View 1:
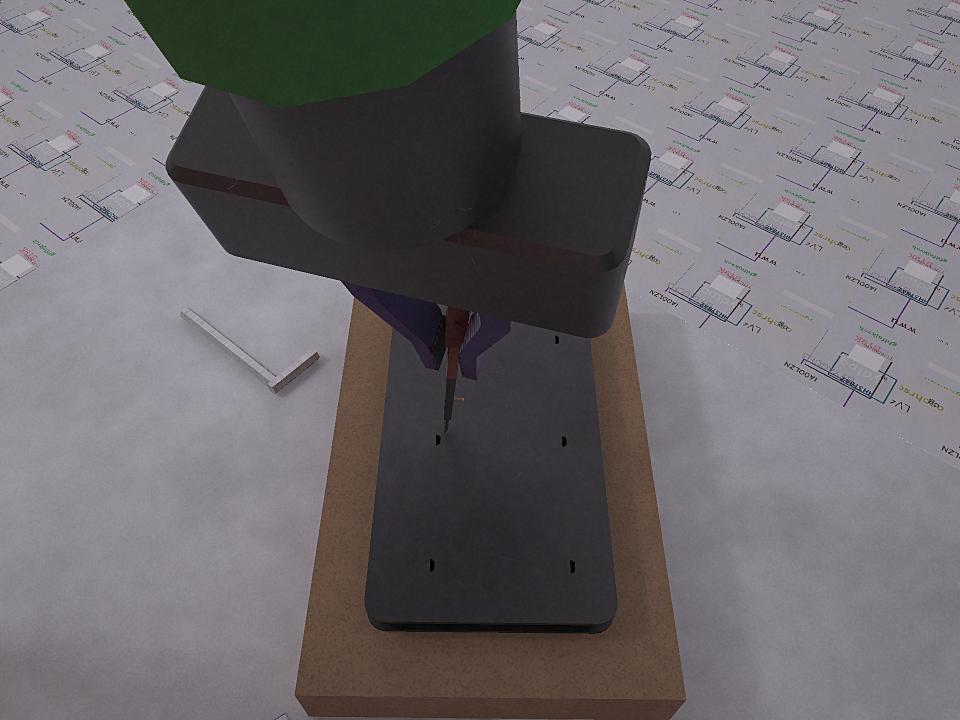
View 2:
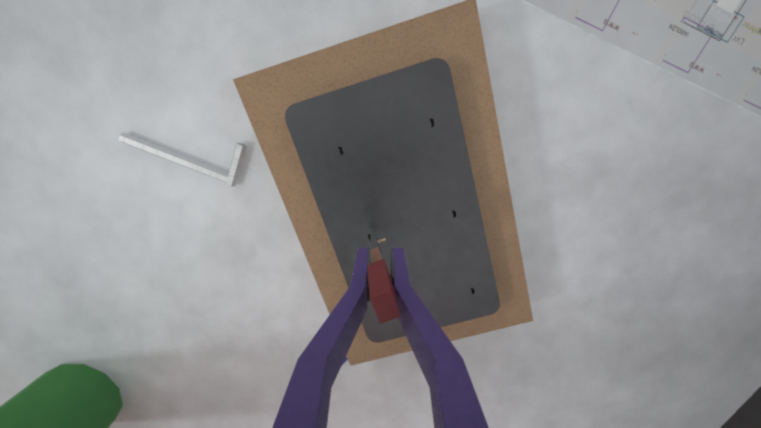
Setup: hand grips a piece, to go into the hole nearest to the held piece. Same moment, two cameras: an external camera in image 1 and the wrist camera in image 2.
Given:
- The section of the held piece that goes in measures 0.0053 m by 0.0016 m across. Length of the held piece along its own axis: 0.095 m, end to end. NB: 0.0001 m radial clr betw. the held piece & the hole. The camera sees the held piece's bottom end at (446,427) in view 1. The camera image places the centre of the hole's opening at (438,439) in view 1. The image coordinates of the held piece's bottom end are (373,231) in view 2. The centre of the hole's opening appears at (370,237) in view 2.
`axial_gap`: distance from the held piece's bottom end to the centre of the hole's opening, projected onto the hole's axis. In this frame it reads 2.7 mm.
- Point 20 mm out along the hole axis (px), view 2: (369,250)
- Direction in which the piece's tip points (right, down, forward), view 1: [-0.09, 0.64, 0.76]
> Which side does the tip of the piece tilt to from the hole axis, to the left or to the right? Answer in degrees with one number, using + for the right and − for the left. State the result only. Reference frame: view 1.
-5
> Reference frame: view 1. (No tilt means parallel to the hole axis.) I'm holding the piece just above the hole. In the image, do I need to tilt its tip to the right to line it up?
Yes
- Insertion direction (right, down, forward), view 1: [-0.01, 0.62, 0.79]
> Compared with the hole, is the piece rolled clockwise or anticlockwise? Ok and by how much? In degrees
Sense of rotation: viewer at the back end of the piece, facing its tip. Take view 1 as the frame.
Anticlockwise, 2°
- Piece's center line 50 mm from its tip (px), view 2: (377,260)
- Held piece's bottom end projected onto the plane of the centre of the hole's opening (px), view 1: (446,431)
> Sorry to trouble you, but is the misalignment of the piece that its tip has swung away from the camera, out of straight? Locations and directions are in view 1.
No
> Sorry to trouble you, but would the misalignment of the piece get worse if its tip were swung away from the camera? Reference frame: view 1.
No
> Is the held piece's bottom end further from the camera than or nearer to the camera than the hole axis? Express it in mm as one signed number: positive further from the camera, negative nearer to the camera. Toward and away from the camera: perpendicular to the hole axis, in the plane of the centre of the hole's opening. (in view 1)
5
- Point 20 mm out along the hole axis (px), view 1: (436,415)
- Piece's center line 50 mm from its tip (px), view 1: (452,358)
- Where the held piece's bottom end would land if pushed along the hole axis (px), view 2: (373,230)
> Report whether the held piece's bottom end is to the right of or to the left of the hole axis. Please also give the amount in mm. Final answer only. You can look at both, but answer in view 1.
Right, 4 mm
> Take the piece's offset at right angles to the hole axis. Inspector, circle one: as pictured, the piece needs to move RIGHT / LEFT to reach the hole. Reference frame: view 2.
Left
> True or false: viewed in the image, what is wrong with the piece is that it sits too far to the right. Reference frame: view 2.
True
